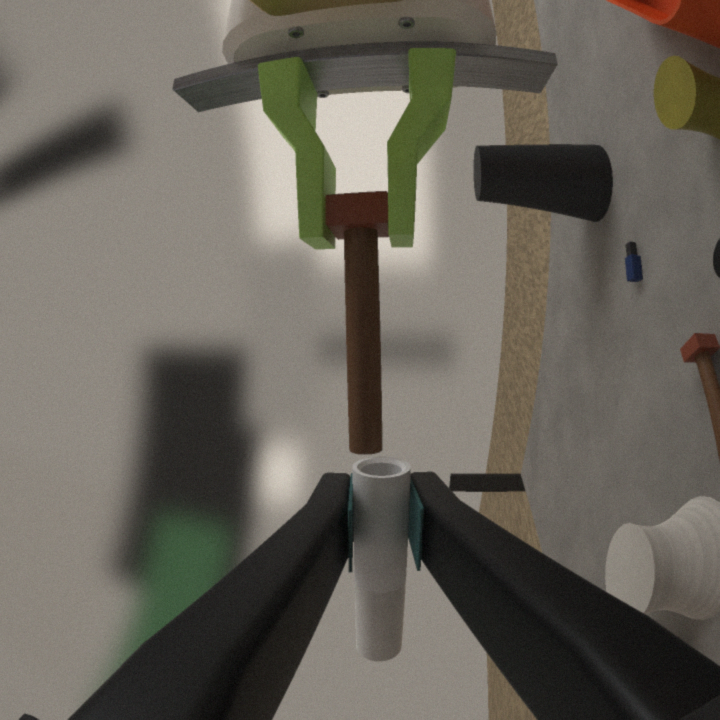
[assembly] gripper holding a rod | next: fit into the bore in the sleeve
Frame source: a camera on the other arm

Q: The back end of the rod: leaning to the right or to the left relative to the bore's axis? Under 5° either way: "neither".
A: neither
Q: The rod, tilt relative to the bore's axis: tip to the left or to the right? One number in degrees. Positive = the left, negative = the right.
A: -1
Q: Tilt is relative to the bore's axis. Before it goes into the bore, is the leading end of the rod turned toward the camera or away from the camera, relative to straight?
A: toward
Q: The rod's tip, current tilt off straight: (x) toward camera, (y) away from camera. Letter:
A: x
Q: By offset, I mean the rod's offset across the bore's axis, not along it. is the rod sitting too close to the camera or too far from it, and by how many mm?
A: too far from the camera, 13.8 mm
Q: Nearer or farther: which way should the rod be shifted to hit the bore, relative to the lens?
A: Nearer
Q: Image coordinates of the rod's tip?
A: (365, 449)
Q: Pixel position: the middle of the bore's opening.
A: (381, 466)
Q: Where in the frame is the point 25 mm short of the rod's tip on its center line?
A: (364, 371)
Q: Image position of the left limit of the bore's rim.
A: (360, 466)
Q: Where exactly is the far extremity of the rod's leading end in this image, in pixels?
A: (366, 444)
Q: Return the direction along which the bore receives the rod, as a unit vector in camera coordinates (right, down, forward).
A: [0.01, 1.00, 0.09]
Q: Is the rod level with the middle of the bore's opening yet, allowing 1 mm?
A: Yes
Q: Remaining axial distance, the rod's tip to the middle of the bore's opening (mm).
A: 0.3 mm
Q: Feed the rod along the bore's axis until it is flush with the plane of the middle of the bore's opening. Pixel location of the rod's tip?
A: (365, 450)
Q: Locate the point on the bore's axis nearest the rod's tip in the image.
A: (381, 465)
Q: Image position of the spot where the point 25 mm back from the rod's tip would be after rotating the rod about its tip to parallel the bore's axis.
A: (365, 371)
